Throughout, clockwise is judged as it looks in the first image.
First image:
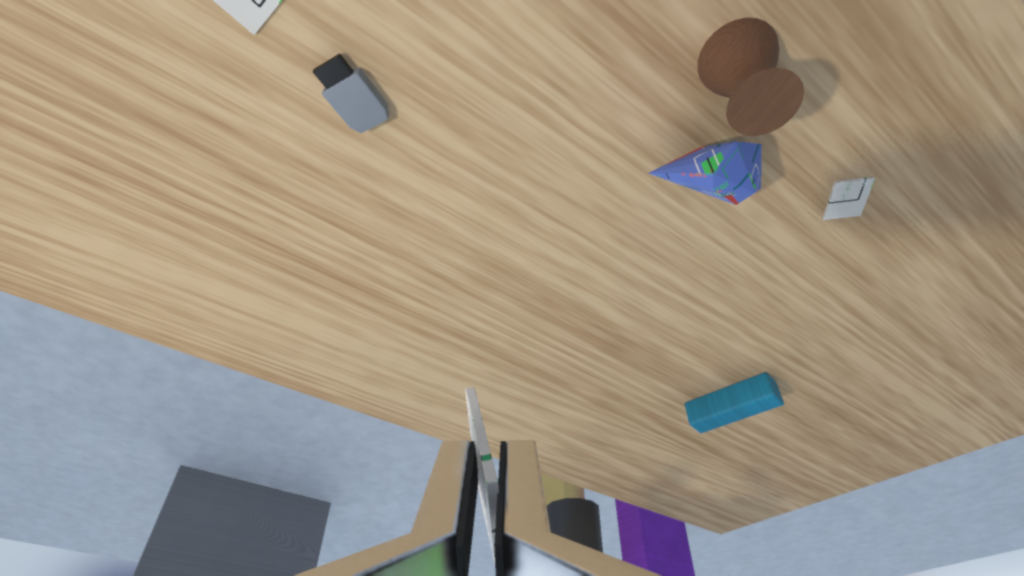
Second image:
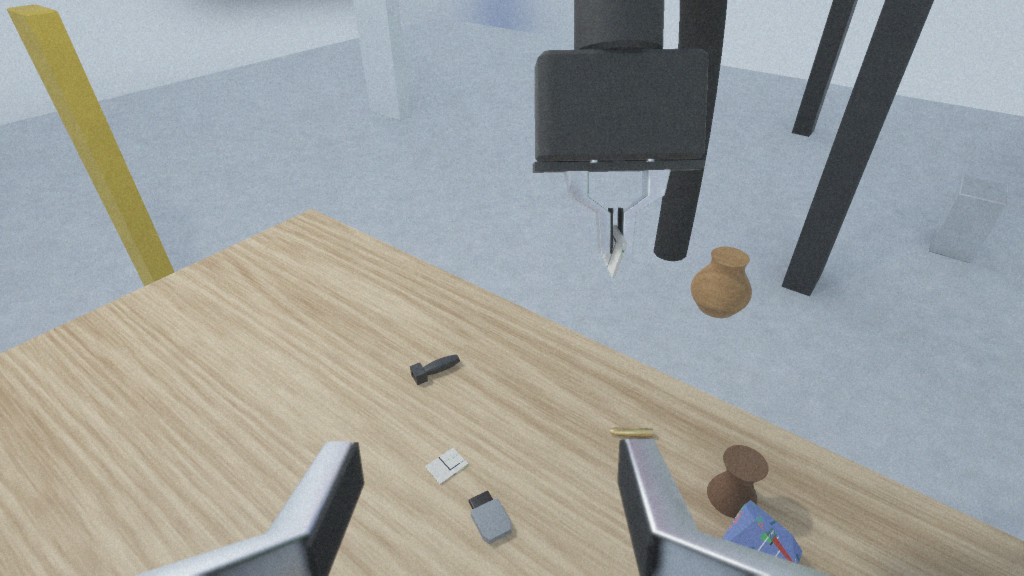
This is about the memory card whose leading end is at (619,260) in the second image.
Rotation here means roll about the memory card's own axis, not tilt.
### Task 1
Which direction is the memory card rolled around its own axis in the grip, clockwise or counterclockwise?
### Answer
counterclockwise
